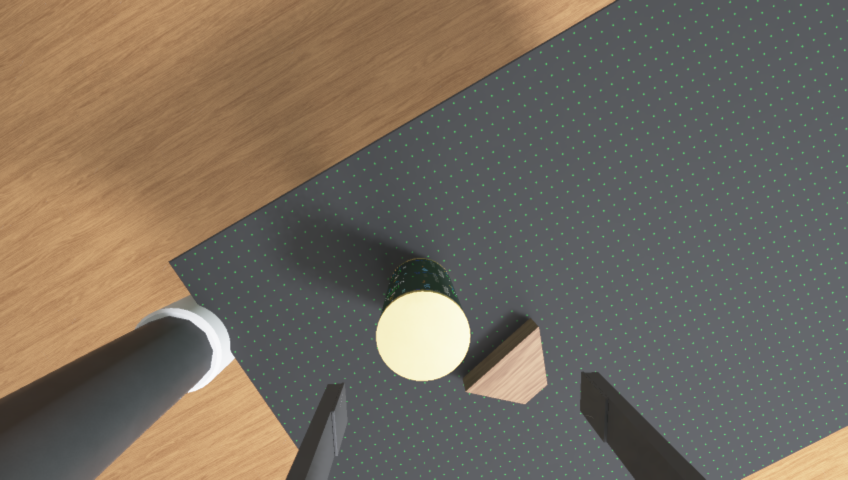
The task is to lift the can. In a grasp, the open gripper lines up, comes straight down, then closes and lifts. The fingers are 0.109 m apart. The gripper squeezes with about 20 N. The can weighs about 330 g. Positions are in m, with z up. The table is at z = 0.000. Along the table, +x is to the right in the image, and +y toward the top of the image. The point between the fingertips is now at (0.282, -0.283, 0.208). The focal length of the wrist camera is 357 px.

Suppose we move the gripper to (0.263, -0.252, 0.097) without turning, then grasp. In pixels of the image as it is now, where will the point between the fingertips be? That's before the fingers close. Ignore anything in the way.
(419, 274)

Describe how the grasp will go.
A finger catches its edge, and pushes it aside.
